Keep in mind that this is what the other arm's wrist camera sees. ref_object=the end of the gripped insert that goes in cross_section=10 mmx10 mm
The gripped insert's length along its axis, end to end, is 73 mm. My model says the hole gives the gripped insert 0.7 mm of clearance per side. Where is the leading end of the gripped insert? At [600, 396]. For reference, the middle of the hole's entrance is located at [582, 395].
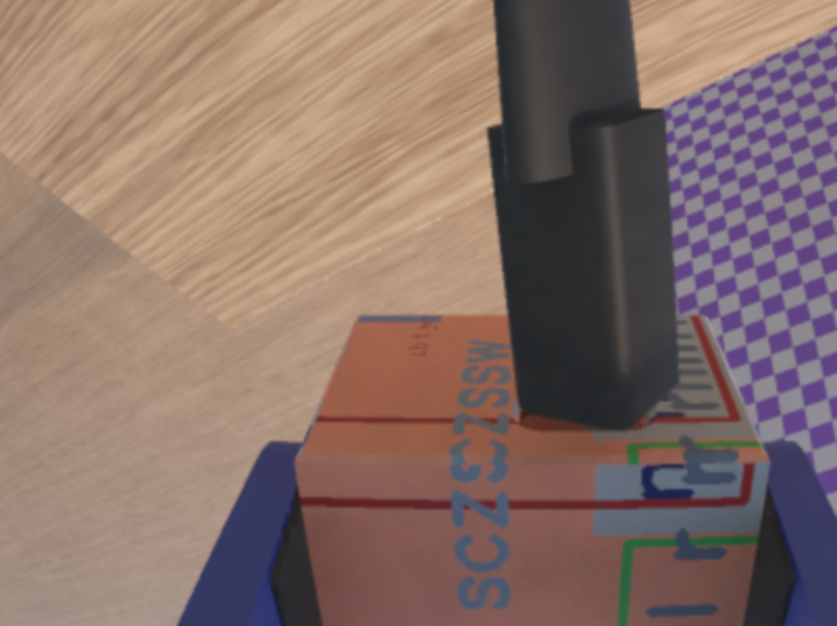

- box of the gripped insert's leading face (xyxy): [514, 365, 682, 432]
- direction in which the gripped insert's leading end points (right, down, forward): [0.09, 0.94, 0.34]
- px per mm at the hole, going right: 11.2
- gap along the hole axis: 5.6 mm
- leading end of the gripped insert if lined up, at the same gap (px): [584, 339]
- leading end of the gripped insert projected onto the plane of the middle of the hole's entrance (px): [597, 457]
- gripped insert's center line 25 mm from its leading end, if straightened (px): [611, 65]

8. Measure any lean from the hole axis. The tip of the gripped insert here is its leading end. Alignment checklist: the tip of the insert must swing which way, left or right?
left

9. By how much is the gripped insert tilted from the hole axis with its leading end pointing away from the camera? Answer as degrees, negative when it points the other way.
-4

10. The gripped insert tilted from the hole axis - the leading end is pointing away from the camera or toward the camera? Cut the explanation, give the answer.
toward

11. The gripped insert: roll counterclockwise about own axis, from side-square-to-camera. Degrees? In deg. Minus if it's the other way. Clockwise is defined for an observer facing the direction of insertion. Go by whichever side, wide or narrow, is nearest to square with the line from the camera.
-31

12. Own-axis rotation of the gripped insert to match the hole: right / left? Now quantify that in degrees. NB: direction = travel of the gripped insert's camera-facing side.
right, 33°

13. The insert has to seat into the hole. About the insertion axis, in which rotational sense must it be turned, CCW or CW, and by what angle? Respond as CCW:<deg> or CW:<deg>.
CCW:33

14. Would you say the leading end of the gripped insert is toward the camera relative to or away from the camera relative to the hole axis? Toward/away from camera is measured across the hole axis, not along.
toward
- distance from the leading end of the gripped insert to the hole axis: 10.4 mm
